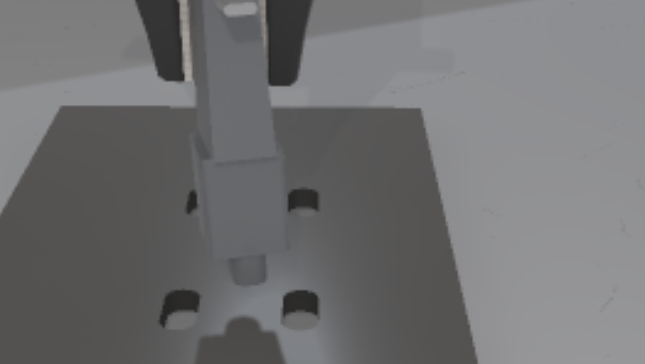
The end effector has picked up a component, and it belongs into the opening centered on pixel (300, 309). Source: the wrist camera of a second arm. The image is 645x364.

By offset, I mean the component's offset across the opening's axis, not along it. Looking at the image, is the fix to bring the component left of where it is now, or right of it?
The fix is to bring it right.
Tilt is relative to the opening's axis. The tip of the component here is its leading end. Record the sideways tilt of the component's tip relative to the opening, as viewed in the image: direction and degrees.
Right, 3°
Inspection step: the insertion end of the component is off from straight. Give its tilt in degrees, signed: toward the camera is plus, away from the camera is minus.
6°
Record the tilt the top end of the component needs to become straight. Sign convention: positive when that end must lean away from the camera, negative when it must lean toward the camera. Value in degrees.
-6°
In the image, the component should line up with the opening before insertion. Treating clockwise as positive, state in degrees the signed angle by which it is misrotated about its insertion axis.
-12°
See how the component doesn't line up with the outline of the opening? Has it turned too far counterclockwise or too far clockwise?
counterclockwise
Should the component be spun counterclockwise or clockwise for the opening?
Clockwise
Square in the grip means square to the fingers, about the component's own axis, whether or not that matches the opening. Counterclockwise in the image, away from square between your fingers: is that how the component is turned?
Yes
